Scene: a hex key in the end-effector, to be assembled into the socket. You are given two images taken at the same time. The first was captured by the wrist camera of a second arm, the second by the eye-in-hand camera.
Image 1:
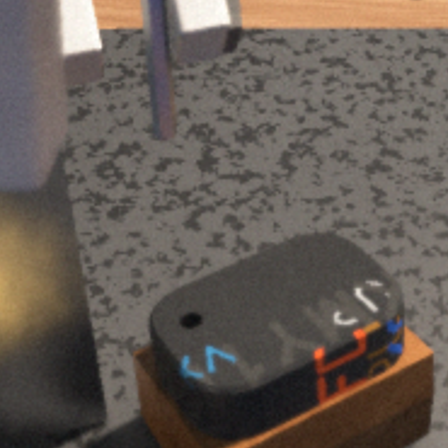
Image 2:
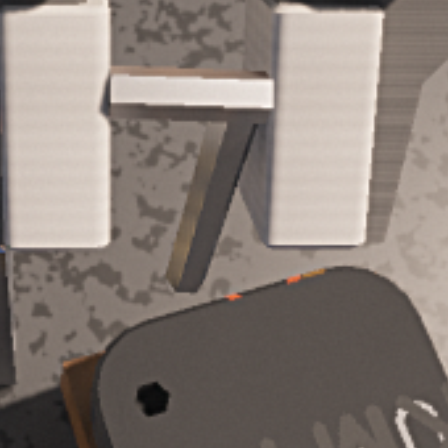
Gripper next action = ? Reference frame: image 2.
Swing the hex key's back end 2.1° left and 8.3° towards the camera, pivoting on its tip. Roll it 16.4° counterclockwise, as seen from its back end. Move the hex key 0.6 mm left and 1.3 mm towards the camera. Then slide it straight in.
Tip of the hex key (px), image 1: (165, 136)
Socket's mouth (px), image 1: (190, 320)
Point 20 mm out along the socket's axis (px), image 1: (177, 241)
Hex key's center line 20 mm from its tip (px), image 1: (155, 29)
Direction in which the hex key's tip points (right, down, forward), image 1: [0.05, 0.90, 0.43]
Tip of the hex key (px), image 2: (185, 278)
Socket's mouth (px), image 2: (152, 399)
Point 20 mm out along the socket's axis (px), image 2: (161, 355)
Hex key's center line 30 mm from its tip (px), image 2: (239, 100)
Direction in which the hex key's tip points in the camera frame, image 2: [-0.09, 0.53, 0.84]
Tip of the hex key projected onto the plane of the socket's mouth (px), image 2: (158, 391)
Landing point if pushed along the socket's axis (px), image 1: (194, 316)
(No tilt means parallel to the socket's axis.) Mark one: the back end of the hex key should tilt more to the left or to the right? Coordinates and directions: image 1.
left
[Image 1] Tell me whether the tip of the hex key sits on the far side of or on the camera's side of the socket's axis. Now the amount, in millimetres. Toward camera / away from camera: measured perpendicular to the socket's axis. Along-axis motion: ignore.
Far side, 1.2 mm
